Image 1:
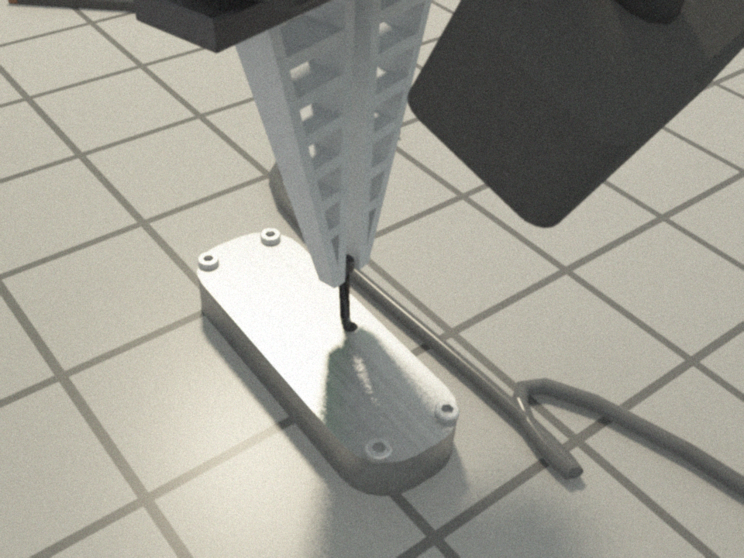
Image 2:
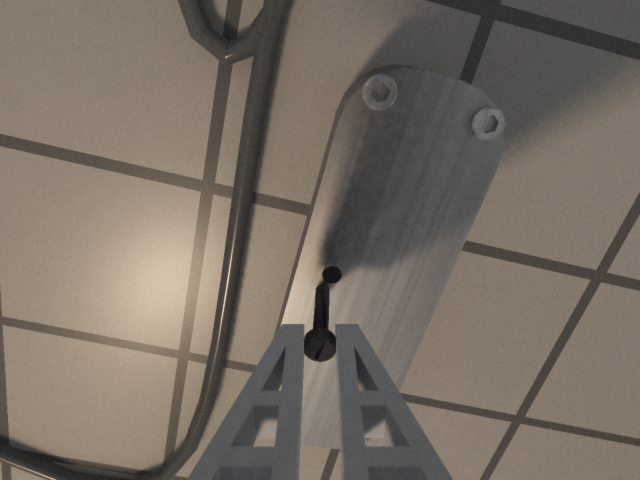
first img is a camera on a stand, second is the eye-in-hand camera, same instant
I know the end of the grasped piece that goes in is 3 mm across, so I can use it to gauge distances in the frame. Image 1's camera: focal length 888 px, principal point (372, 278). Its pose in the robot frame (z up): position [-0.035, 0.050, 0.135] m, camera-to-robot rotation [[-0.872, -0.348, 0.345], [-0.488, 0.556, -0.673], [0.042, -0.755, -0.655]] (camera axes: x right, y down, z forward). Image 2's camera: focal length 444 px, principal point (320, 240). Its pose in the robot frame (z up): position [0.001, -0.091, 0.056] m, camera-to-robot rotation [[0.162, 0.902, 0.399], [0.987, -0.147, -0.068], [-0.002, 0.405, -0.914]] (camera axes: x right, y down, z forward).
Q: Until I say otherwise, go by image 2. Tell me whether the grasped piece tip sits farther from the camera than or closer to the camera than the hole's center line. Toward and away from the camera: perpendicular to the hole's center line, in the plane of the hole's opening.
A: farther
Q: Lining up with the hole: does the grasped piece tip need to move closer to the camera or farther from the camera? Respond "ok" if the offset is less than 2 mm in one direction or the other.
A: closer
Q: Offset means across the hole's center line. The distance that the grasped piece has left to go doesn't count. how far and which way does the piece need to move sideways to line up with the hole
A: 2.0 mm right
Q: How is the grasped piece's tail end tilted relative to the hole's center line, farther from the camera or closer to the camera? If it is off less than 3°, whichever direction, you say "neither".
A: farther
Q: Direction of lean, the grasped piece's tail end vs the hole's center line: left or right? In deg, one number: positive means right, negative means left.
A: -2
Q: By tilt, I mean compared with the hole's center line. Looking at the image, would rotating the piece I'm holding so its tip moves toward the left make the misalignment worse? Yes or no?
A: No
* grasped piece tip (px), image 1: (345, 316)
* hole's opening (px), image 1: (350, 326)
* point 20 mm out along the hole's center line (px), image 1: (352, 267)
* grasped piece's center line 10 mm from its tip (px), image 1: (343, 285)
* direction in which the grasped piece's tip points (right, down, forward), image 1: [0.01, 0.81, 0.59]
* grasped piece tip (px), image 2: (322, 289)
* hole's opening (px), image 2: (331, 275)
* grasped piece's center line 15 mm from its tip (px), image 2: (320, 338)
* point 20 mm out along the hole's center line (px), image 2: (334, 332)
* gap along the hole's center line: 0.3 mm
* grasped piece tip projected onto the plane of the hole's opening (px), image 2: (322, 288)
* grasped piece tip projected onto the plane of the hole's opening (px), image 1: (345, 316)
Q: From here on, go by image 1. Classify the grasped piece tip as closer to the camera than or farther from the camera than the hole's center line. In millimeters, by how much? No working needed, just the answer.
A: farther, 3.6 mm
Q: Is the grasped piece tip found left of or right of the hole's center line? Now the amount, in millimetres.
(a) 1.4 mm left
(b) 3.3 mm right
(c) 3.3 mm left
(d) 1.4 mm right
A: a
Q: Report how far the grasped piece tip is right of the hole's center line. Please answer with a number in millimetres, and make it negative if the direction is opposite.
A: -1.4
